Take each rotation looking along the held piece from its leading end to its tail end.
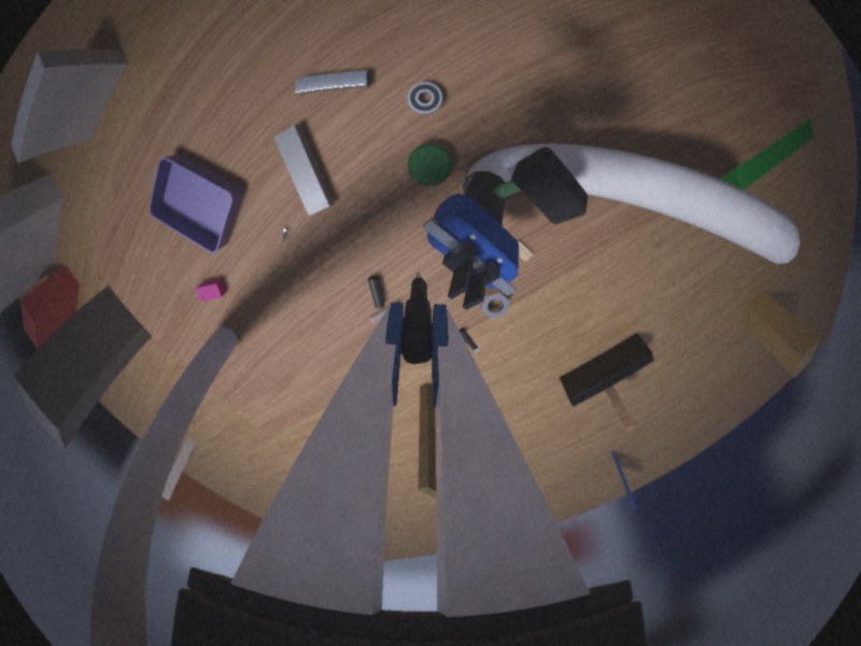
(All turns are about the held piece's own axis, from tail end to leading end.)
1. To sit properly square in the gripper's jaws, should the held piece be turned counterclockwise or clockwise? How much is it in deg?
15.2° counterclockwise
